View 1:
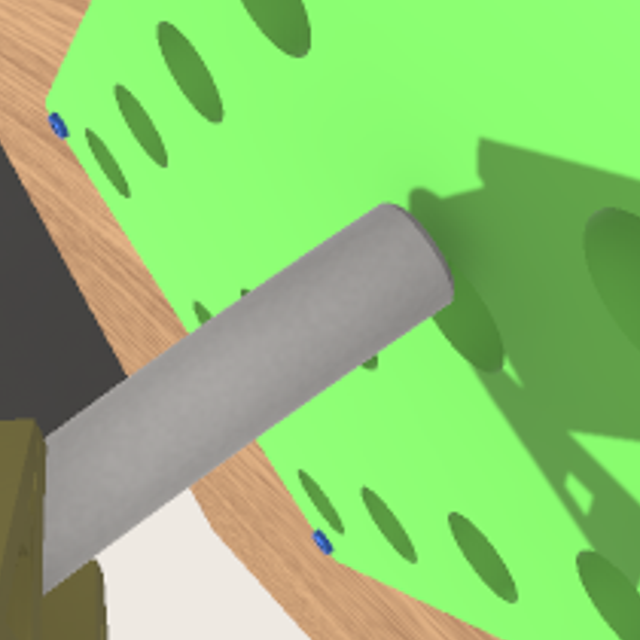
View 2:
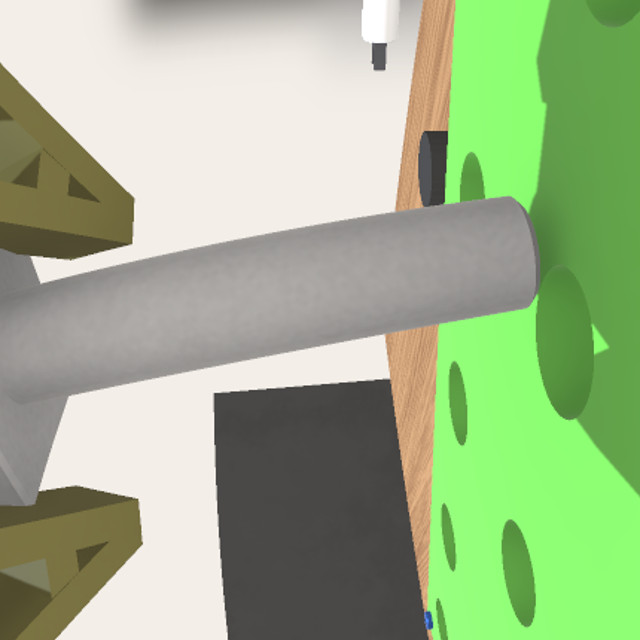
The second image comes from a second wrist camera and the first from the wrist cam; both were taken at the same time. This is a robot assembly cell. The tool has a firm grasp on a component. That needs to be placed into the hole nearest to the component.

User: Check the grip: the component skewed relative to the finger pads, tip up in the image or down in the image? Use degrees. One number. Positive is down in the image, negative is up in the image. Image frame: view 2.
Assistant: -9.4
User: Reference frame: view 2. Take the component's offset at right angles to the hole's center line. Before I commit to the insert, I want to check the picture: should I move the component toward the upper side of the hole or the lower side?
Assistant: Move it toward the lower side in the picture.
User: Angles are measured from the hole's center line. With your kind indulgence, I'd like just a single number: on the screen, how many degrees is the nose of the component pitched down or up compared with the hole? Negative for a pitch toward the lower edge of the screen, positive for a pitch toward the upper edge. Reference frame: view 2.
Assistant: +6.2°
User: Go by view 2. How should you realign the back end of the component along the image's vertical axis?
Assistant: Tilt it up
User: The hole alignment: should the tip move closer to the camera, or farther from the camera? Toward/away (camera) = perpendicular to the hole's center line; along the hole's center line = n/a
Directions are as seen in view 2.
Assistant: Closer
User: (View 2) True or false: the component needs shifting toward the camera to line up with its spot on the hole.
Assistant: True
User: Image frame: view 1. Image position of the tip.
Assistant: (422, 248)
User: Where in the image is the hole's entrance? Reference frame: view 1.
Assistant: (456, 310)
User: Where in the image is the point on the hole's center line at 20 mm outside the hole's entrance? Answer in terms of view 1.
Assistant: (273, 431)
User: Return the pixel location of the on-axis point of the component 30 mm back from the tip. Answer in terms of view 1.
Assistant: (128, 454)
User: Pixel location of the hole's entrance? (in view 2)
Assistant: (561, 342)
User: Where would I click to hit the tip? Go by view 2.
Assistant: (522, 251)
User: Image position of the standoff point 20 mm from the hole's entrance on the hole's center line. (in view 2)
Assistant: (326, 361)
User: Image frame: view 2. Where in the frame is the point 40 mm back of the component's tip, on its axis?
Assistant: (84, 333)
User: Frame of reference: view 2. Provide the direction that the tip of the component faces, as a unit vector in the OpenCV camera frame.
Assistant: [0.96, -0.19, 0.19]
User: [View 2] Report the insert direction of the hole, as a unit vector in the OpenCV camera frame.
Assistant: [0.97, -0.08, 0.21]
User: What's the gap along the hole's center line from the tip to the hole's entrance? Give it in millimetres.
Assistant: 1.9 mm
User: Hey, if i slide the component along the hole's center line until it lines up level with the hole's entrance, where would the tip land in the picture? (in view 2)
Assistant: (542, 250)
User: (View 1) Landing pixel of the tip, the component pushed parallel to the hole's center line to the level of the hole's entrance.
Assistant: (440, 237)
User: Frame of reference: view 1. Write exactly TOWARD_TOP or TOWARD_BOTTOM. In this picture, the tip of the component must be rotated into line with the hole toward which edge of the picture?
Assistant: TOWARD_BOTTOM
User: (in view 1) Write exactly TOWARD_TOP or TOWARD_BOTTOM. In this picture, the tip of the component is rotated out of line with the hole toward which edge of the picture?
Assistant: TOWARD_TOP
